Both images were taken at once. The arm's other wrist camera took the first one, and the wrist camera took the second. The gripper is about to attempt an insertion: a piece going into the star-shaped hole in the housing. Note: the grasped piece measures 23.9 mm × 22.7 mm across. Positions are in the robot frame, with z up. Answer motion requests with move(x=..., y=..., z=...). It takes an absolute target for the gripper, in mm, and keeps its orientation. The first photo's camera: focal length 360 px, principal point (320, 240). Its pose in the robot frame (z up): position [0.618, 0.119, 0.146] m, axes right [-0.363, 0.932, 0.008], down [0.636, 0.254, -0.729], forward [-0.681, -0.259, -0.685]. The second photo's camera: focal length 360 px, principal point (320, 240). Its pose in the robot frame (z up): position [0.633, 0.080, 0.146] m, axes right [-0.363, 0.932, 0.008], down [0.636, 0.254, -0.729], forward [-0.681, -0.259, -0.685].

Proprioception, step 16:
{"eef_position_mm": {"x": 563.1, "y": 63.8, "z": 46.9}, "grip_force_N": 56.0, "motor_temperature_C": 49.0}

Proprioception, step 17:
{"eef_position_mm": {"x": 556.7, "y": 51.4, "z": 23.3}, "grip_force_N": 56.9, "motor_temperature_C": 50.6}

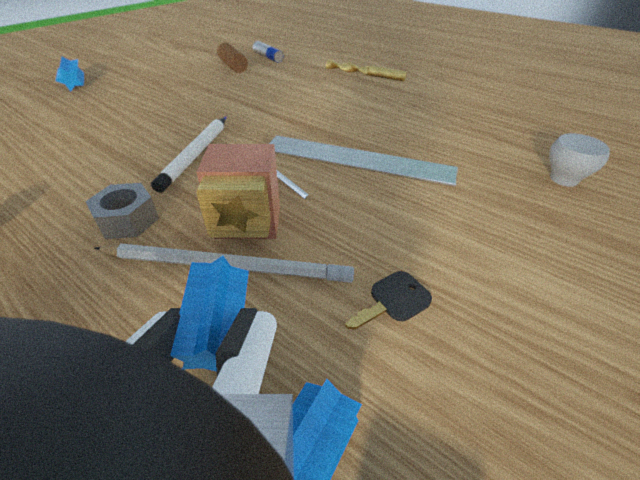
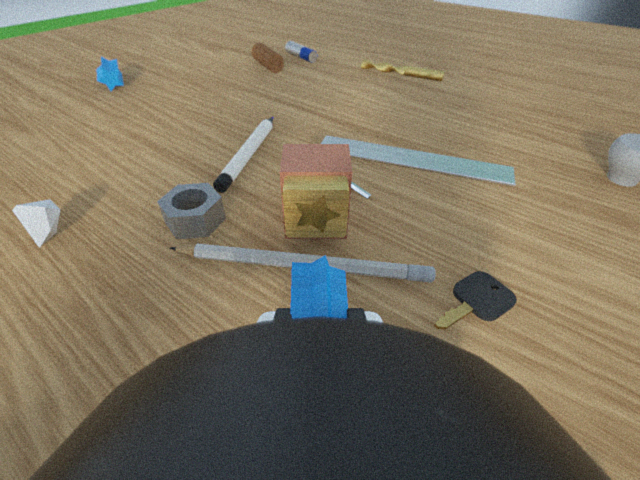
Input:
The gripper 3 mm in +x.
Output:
move(x=559.7, y=51.4, z=23.3)
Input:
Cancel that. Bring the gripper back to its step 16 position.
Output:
move(x=563.1, y=63.8, z=46.9)
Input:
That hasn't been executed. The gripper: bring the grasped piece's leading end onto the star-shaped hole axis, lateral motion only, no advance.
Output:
move(x=556.8, y=51.2, z=23.2)
